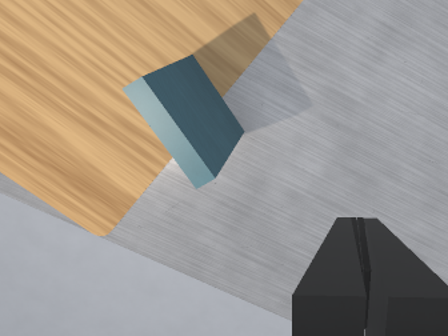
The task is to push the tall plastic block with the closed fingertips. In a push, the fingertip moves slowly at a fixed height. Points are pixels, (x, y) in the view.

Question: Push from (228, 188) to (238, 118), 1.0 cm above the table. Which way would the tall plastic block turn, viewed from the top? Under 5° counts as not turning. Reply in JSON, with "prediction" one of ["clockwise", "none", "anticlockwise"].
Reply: {"prediction": "anticlockwise"}
